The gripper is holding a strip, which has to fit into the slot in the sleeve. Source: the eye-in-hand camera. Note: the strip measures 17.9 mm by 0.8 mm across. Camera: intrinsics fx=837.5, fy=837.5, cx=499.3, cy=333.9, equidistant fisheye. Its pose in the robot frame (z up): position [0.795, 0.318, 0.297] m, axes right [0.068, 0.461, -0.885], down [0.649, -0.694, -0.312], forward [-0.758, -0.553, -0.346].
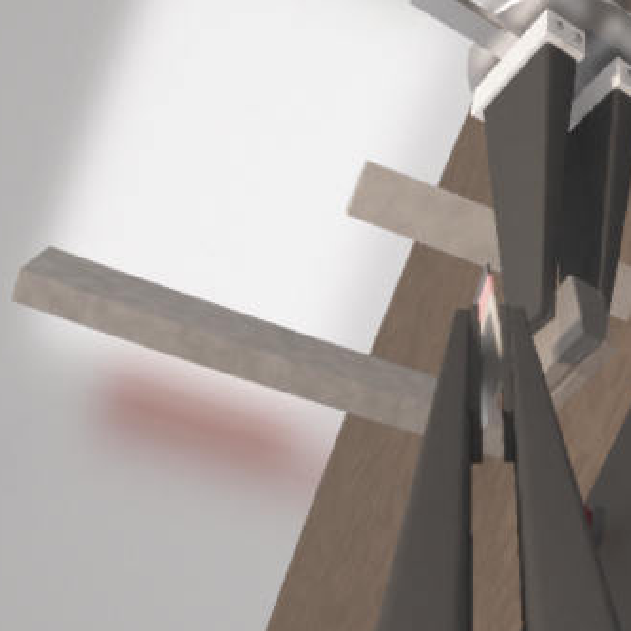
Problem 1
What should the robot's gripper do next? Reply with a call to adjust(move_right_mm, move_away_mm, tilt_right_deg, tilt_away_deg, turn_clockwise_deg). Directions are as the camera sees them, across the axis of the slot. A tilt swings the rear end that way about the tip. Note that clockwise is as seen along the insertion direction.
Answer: adjust(18.4, 31.7, -3, -5, 21)
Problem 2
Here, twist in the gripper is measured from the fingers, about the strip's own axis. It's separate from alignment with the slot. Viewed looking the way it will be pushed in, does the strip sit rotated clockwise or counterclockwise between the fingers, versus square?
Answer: clockwise
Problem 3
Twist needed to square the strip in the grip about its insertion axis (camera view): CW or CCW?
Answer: CCW
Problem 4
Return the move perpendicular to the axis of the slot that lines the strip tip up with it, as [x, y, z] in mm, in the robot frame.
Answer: [0.2, -15.9, -33.1]
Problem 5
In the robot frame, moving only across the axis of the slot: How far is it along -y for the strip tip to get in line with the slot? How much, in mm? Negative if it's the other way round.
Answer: +15.9
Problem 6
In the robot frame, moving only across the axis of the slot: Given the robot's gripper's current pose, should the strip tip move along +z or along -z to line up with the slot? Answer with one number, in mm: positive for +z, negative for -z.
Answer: -33.1
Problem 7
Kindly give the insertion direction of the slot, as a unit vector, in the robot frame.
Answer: [-1.00, 0.00, -0.01]
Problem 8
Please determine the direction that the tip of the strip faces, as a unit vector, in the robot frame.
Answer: [-1.00, 0.04, 0.08]
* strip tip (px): (478, 292)
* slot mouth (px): (565, 377)
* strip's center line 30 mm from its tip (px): (492, 387)
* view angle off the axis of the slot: 44°
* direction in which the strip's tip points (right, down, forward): [-0.12, -0.70, 0.71]
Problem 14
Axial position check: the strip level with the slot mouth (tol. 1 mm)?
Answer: yes
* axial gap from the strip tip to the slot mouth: 0.7 mm
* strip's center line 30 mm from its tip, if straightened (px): (485, 380)
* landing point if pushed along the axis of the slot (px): (478, 290)
